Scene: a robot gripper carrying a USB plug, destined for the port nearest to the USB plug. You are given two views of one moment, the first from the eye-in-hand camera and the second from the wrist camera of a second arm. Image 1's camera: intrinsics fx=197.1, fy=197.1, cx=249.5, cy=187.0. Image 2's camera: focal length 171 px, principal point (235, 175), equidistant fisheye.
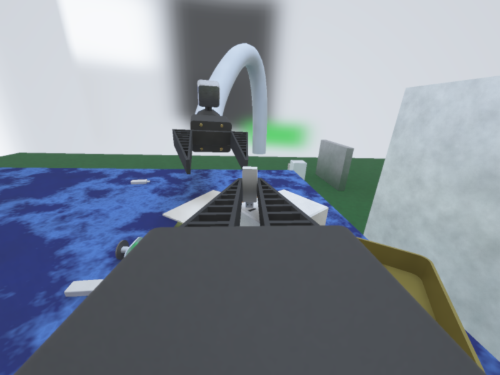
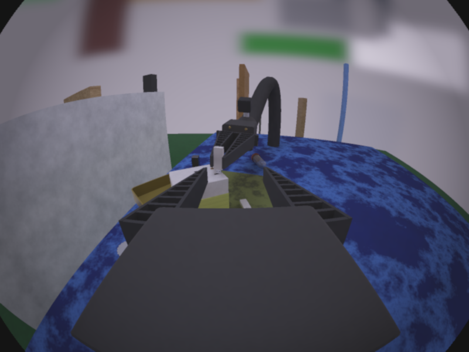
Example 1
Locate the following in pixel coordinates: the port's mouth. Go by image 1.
(252, 209)
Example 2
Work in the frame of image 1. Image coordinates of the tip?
(249, 207)
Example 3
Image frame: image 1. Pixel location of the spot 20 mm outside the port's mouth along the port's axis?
(253, 190)
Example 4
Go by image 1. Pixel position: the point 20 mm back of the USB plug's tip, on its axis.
(249, 188)
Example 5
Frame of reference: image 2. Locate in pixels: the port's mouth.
(217, 173)
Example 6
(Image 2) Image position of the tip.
(218, 173)
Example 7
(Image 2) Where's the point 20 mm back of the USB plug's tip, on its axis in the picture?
(218, 160)
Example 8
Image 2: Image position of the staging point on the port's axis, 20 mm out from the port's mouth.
(216, 161)
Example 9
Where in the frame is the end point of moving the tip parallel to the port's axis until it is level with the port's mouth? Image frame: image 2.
(218, 174)
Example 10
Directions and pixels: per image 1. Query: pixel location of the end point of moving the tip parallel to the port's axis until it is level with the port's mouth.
(249, 209)
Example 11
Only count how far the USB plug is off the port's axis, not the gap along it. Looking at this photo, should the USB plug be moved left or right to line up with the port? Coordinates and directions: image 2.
It should be moved left.
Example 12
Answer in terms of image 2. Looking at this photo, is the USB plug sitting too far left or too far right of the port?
It's sitting too far right.
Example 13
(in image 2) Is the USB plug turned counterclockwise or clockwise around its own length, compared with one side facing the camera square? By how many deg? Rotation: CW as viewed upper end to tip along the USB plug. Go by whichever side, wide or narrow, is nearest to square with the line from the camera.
Unclear from this view: probably between 43 degrees clockwise and 42 degrees counterclockwise. I'd look again from closer, or from another side.
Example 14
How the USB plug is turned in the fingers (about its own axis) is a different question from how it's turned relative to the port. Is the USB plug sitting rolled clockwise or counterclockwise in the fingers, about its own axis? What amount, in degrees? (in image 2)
Unclear from this view: somewhere between 36 degrees clockwise and 13 degrees counterclockwise. A closer look or another angle would help.
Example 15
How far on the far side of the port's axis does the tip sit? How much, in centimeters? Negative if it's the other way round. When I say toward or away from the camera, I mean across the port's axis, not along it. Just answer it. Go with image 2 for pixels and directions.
-0.23
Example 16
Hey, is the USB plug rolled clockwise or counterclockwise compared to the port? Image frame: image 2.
Clockwise
